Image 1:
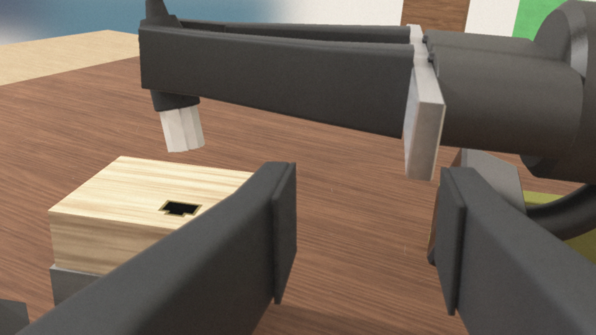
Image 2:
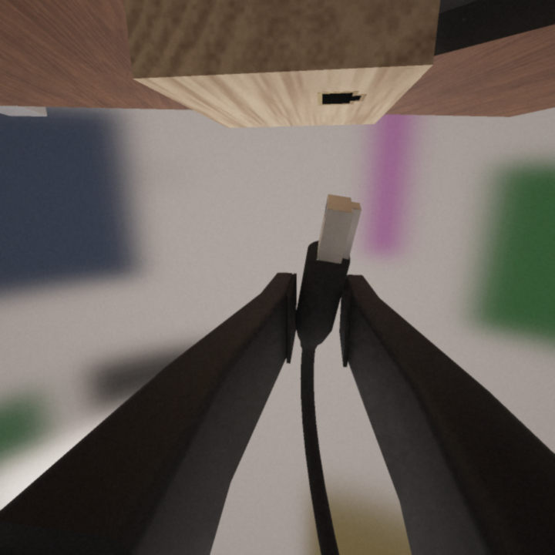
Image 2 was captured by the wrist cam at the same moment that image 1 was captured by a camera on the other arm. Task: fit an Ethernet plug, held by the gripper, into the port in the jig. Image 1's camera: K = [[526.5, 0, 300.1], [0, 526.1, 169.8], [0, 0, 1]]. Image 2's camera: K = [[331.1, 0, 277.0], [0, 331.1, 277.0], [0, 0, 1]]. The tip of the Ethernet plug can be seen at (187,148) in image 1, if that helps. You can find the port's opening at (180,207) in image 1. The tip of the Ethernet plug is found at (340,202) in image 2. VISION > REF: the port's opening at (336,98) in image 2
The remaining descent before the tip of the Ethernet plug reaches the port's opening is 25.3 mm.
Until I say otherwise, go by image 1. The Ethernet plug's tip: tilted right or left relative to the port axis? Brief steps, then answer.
Tip at (187,148)
30 mm back along its center line: (168,65)
If it were straight, that would be at (185,66)
The difference has a component of 17.0 px left
At about 3.0 px/mm, that's 17.0 / 3.0 = 5.7 mm
Its rear end leans asin(5.7 / 30) = 11° that way, so its tip points right
Answer: Right

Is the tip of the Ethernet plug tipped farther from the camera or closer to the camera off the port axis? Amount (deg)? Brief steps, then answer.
If it were straight, the Ethernet plug would be seen about 69° from end-on
It's seen about 83° from end-on
Its rear end leans 83 - 69 = 14° farther from the camera, so its tip points closer to the camera
Answer: 14° closer

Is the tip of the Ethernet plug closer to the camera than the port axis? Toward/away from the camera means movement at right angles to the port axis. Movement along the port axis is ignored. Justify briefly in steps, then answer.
Image 1: tip at (187,148), port at (180,207)
Image 2: tip at (340,202), port at (336,98)
Let g be the gap along the axis, d the offset away from image 1's camera, and s the offset to the right in image 1
s ≈ 2.9 mm
In image 1 it looks 21.0 mm out along the axis: 0.89 g + 0.46 d = 21.0
In image 2 it looks 2.0 mm across the axis (right is positive): -0.94 d - 0.34 s = 2.0
Solving: g = 25.2 mm, d = -3.2 mm
Answer: Yes

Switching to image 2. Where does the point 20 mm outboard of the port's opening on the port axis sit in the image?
(333,181)

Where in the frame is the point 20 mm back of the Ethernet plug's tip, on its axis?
(325,267)

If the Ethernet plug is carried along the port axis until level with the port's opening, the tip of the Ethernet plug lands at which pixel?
(345,94)

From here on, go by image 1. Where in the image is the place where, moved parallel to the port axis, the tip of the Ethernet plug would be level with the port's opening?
(188,211)
